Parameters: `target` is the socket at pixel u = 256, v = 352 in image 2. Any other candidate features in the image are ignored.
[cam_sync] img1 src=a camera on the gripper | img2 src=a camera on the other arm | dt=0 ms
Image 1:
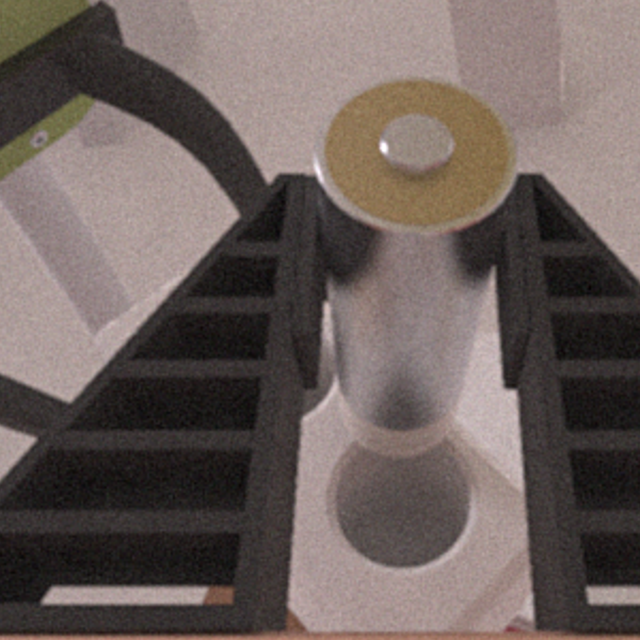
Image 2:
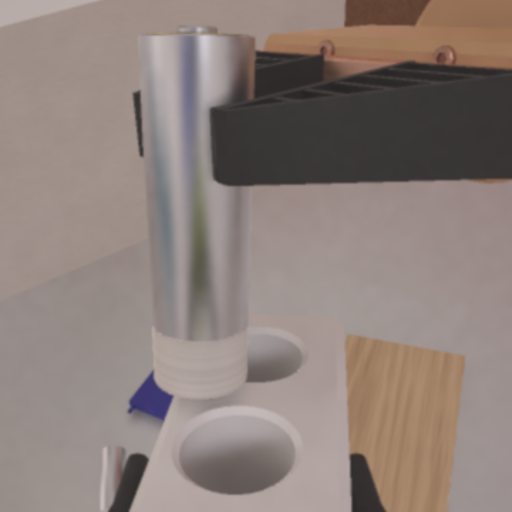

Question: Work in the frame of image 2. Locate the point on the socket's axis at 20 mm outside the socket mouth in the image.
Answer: (254, 278)
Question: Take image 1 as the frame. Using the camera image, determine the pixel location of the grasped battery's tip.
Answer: (399, 400)
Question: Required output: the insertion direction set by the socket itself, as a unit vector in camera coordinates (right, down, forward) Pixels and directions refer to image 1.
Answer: [0.00, 0.59, 0.81]
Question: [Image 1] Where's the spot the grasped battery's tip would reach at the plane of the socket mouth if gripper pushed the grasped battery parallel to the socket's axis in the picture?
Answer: (399, 403)
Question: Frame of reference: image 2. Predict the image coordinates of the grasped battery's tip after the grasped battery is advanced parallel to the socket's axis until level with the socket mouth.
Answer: (201, 379)
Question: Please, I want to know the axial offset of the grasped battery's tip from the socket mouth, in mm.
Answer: 1.1
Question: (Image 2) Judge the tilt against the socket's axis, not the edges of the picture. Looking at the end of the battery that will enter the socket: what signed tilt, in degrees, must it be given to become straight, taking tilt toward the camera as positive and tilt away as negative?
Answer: -4.8°
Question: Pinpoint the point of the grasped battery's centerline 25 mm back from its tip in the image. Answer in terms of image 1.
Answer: (403, 339)
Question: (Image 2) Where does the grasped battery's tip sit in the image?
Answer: (200, 376)
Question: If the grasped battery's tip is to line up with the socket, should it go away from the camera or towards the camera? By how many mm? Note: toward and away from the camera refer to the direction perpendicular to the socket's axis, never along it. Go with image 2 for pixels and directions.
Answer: 10.5 mm away
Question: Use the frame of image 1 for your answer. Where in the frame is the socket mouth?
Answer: (402, 495)
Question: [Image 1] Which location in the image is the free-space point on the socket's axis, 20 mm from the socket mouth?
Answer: (401, 447)
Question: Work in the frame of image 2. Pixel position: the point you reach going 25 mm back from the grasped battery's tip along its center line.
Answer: (199, 272)
